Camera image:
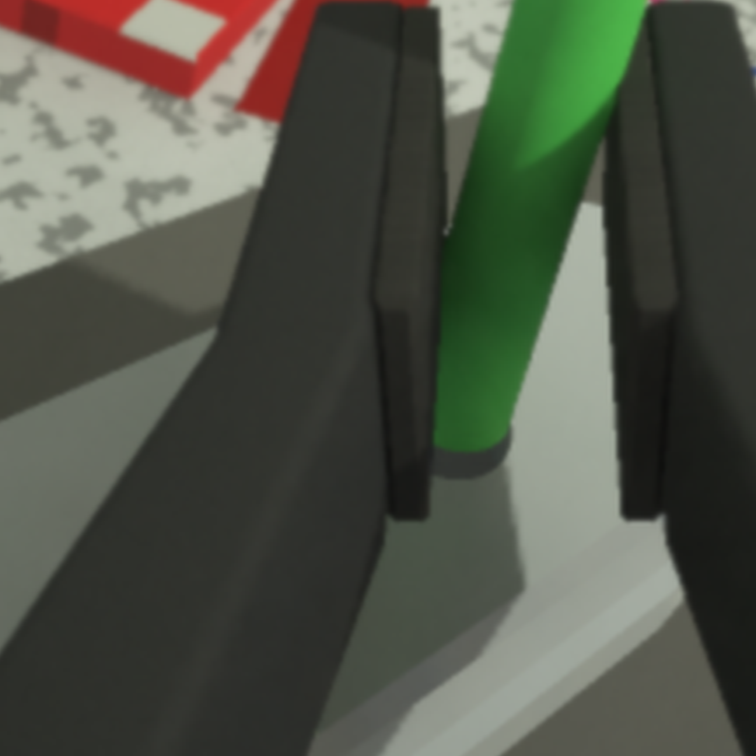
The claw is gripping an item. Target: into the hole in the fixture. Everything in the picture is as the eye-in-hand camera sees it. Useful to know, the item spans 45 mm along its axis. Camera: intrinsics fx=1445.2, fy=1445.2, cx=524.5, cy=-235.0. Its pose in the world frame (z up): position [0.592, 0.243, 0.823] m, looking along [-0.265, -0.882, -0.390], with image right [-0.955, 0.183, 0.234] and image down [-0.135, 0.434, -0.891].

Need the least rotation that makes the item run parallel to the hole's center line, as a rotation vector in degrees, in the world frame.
[0, 0, 0]
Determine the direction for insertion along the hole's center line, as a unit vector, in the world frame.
[0.00, 0.00, -1.00]
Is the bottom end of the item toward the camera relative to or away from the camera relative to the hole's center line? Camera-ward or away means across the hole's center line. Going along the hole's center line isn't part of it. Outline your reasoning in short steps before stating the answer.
Tip at (457, 404), hole at (449, 424)
Gap along the axis ≈ 2.7 mm
Pushed straight in, it lands at (449, 431)
Its miss has a component of 6.9 px toward the camera
Scale that way ≈ 10.96 px/mm
Offset = 6.9 / 10.96 = 0.6 mm
Final answer: toward
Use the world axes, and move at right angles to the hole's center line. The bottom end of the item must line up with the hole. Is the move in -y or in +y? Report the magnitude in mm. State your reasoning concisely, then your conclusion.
Move right ≈ -0.1 mm, along [-0.93, 0.37, 0.00]
Move away from the camera ≈ 0.6 mm, along [-0.37, -0.93, 0.00]
y: -0.1 × 0.37 + 0.6 × -0.93 = -0.6 mm
Final answer: -y, 0.6 mm
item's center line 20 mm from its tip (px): (521, 191)
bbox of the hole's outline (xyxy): [386, 372, 512, 479]
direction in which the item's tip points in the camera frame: [-0.23, 0.89, 0.39]
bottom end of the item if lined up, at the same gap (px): (457, 397)
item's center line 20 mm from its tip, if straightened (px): (521, 191)
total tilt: 0°
